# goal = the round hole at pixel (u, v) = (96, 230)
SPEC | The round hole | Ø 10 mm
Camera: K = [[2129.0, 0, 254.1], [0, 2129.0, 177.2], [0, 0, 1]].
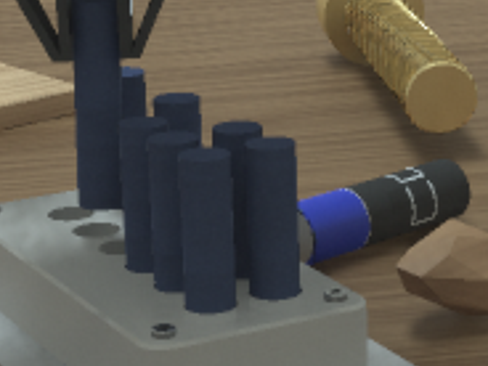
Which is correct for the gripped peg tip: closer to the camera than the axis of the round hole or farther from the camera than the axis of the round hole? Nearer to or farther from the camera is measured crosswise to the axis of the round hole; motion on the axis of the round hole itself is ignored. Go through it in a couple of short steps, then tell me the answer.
Lower end at (101, 203), round hole at (96, 230)
Gap along the axis ≈ 7.2 mm
Pushed straight in, it lands at (103, 237)
Its miss has a component of 8.2 px closer to the camera
Scale that way ≈ 1.49 px/mm
Offset = 8.2 / 1.49 = 5.5 mm
Answer: closer
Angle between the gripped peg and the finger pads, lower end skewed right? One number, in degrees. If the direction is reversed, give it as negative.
-2
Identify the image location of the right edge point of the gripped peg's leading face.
(125, 203)
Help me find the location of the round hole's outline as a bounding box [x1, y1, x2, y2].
[71, 222, 120, 237]
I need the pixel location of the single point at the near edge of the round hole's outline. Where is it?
(96, 237)
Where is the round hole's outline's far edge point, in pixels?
(95, 222)
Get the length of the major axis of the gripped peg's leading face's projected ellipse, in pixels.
47 px
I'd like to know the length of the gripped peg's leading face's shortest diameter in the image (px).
14 px
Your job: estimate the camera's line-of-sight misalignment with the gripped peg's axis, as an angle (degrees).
73°
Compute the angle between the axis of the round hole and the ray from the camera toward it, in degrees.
72°
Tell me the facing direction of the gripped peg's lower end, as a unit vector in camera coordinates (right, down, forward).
[0.01, 0.96, 0.28]
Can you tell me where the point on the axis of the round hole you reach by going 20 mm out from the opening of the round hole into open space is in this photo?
(90, 136)
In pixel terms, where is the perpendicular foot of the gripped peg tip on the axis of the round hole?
(94, 196)
